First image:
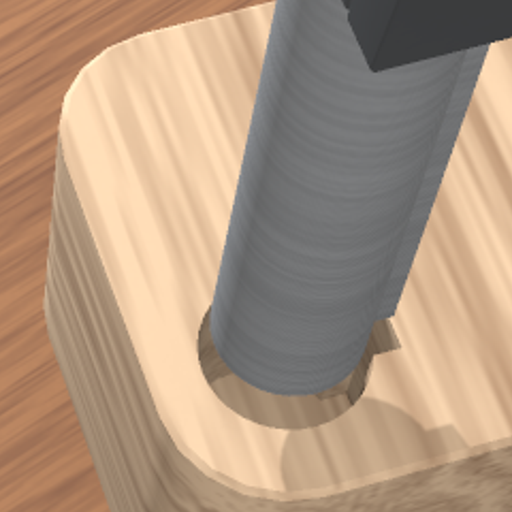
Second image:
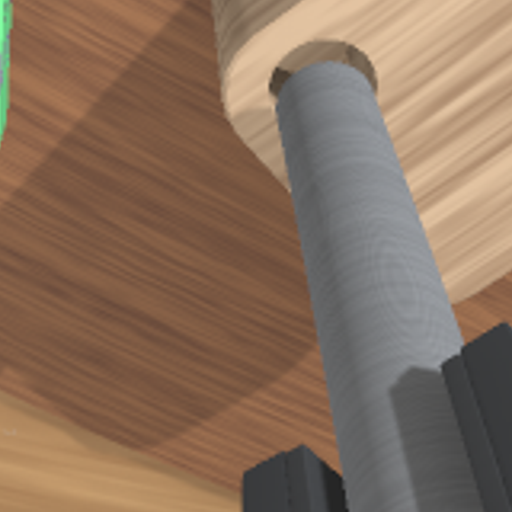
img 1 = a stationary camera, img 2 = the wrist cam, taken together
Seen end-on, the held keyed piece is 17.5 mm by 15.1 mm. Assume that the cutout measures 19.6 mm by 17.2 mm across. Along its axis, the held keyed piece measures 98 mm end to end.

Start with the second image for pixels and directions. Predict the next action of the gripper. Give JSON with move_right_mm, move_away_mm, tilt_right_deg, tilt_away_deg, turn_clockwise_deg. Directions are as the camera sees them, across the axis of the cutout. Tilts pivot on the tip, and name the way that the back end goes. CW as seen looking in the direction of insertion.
{"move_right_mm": 0.4, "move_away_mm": 0.4, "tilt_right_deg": 0, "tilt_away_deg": 0, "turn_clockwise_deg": 0}
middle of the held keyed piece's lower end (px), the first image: (288, 325)
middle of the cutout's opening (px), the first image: (285, 349)
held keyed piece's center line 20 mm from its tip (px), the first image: (316, 223)
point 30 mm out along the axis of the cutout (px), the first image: (327, 197)
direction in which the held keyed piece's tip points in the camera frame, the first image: [0.01, 0.48, 0.88]
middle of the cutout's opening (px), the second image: (323, 89)
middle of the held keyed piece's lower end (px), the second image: (325, 106)
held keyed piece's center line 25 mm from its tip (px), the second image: (350, 196)
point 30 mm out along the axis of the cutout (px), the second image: (352, 194)
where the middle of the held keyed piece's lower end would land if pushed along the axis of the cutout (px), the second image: (320, 87)
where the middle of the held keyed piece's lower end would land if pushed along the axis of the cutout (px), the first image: (280, 353)
